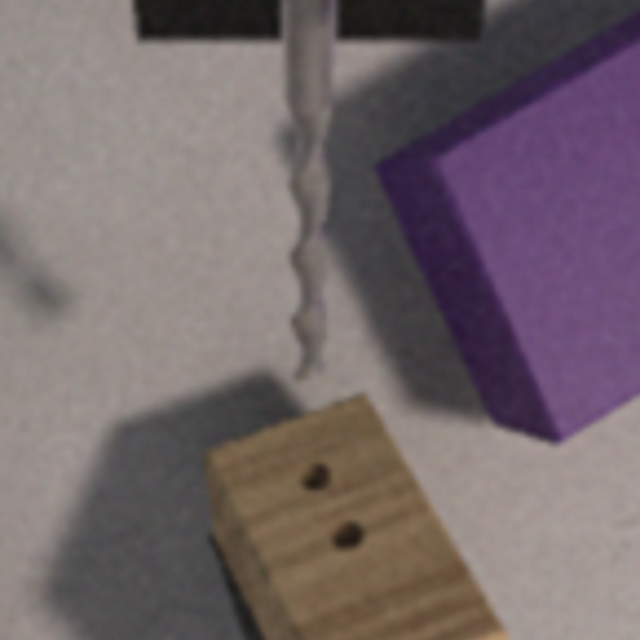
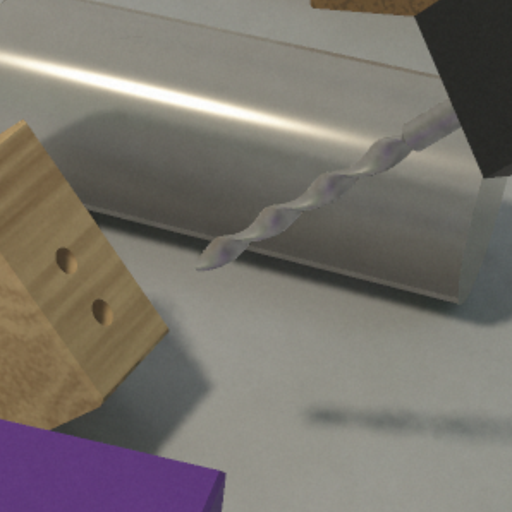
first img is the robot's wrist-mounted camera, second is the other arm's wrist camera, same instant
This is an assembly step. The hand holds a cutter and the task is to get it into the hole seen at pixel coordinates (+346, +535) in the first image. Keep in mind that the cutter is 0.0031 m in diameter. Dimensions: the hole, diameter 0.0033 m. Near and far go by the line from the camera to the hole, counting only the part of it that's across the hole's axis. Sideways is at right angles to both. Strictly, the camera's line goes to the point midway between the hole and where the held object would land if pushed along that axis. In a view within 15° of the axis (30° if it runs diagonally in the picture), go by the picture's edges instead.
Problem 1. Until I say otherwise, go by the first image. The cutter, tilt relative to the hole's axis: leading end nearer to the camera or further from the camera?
further
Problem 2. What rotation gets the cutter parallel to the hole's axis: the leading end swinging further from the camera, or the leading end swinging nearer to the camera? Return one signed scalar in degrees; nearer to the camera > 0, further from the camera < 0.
3
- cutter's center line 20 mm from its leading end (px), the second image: (336, 182)
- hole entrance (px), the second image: (66, 260)
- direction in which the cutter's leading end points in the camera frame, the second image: [-0.64, 0.35, 0.69]
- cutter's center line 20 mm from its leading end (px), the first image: (308, 206)
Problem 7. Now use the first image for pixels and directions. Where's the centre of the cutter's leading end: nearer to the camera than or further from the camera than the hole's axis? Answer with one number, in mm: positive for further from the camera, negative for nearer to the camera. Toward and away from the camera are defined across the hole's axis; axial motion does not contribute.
6.8
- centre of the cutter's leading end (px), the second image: (201, 262)
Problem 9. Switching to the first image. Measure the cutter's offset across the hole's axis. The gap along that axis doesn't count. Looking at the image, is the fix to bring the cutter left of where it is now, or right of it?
The fix is to bring it right.
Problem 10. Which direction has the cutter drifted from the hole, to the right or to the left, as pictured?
It has drifted to the left.
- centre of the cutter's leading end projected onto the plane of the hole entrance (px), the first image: (313, 476)
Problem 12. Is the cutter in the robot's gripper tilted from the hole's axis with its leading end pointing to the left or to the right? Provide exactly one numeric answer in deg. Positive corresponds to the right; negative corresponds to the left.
-1
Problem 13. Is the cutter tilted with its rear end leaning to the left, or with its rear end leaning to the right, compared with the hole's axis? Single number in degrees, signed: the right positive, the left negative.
1
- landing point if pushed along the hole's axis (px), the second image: (103, 312)
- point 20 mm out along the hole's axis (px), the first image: (346, 402)
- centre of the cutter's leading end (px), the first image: (308, 371)
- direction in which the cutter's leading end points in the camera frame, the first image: [0.00, 0.43, 0.90]
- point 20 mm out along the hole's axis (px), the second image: (191, 191)
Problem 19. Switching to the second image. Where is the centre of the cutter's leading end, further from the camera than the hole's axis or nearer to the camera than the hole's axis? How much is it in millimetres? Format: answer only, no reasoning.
1.5 mm further
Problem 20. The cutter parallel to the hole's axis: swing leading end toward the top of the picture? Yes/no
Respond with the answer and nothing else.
yes
